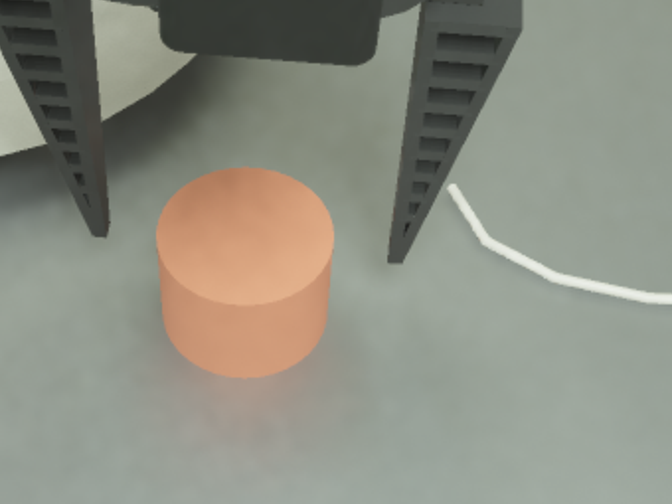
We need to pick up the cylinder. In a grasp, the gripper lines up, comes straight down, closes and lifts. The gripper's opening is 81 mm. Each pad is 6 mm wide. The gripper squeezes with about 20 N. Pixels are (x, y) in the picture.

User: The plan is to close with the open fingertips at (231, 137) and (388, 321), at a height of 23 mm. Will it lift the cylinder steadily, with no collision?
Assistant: No.
